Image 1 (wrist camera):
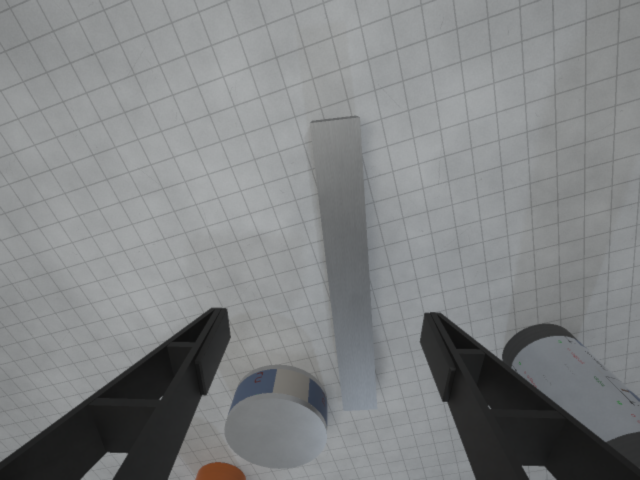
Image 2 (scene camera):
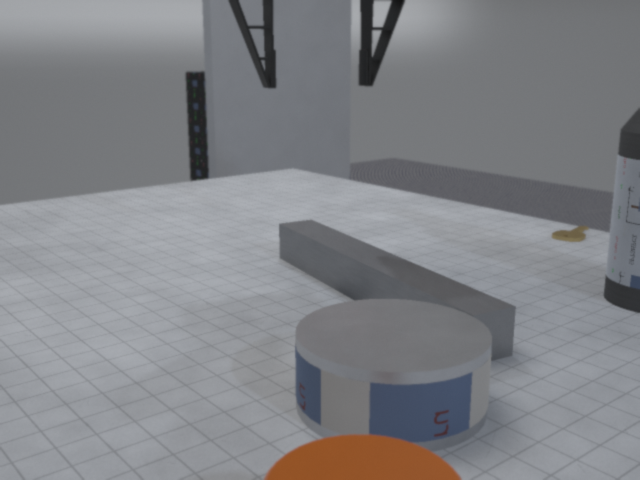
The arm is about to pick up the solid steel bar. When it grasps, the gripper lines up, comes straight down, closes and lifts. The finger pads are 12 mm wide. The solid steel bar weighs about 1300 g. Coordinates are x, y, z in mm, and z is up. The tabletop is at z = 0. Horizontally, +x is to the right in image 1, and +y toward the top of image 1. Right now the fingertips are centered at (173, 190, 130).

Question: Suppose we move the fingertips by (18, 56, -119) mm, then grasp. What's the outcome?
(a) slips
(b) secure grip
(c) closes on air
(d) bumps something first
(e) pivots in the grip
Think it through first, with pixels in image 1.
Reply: Open fingertips: (305, 120) and (410, 121)
Their height above the table: 11 mm
Way in: clear.
The fingers overlap it by 16 mm from their tips.
Width at the pads: 28 mm
Once gripped, the pads press on it head-on.
Weight: about 1300 g
Center of mass: (348, 283), 110 mm horizontally from the middle of where it's gripped
That's more twist than the pads can resist.
Answer: e
